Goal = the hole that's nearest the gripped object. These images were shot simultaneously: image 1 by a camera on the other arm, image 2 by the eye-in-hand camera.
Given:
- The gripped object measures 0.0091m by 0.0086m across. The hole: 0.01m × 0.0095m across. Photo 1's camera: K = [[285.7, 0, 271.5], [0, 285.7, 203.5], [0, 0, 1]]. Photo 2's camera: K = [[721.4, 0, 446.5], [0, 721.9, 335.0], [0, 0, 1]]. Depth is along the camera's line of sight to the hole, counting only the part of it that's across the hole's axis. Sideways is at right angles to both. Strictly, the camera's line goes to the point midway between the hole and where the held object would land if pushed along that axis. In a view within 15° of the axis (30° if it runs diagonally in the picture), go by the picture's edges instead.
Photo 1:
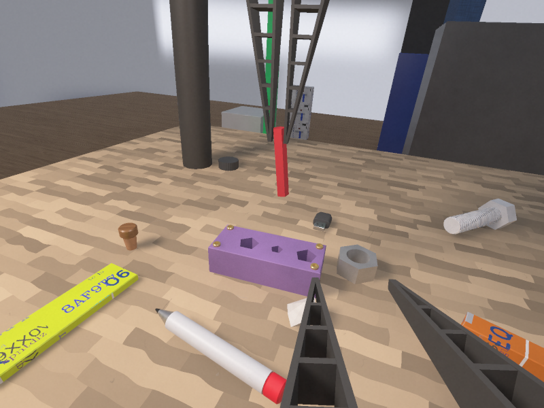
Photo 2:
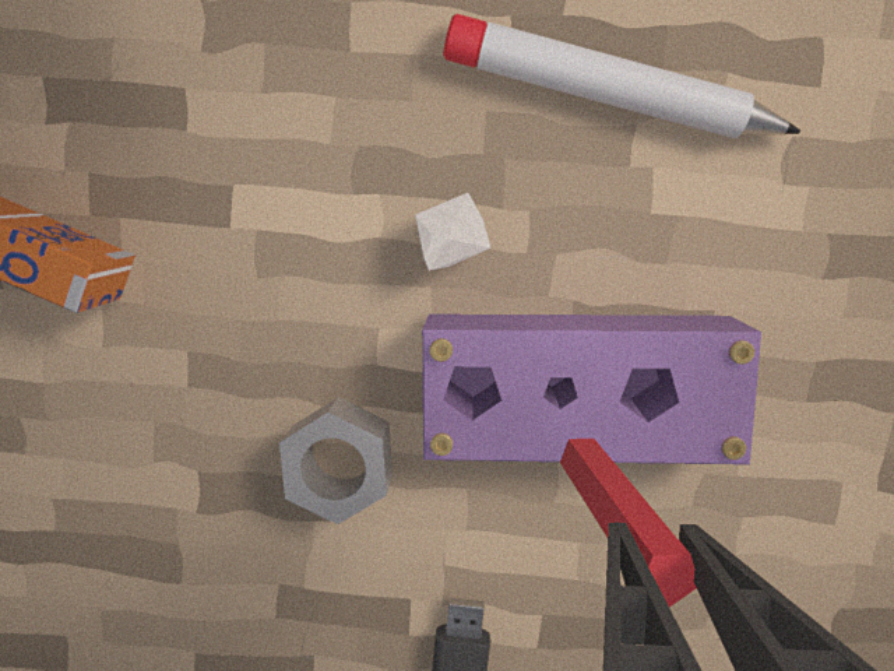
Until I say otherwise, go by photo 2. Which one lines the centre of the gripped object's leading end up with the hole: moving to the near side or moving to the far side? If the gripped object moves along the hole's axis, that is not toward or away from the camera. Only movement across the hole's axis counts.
far side

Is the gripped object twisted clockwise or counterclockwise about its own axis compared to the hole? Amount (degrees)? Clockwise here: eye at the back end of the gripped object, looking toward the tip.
0°

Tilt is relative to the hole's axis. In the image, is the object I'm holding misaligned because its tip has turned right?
No

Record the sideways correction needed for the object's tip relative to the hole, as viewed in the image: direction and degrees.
Right, 7°

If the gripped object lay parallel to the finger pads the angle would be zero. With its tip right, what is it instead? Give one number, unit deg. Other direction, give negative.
-7

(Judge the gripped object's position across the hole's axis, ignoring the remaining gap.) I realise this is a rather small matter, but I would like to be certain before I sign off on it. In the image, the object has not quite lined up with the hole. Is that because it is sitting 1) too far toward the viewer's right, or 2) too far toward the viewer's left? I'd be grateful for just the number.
2

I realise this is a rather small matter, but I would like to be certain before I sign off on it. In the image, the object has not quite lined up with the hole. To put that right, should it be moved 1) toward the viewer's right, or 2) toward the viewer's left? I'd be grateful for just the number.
1

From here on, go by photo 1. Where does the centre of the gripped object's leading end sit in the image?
(282, 194)

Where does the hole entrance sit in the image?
(276, 249)

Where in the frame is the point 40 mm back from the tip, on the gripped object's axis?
(279, 142)

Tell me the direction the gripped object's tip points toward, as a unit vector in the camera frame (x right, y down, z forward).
[0.07, 0.90, 0.43]

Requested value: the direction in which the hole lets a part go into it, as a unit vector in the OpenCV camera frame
[-0.06, 0.88, 0.46]

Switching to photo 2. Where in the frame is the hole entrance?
(560, 392)

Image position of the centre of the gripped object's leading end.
(580, 455)

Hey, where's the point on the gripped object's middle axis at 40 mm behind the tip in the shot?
(646, 546)

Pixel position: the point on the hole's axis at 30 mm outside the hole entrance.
(574, 426)

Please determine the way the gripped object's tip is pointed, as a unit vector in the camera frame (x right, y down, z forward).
[-0.08, -0.20, 0.98]

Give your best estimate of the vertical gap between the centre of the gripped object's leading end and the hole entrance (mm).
52.0 mm

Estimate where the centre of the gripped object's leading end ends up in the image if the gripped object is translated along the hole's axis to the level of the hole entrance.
(555, 388)

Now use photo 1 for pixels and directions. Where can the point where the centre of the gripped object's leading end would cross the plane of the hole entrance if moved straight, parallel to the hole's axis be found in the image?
(278, 250)

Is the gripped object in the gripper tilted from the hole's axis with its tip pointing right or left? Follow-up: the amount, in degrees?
right, 7°

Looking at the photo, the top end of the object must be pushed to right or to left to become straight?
right
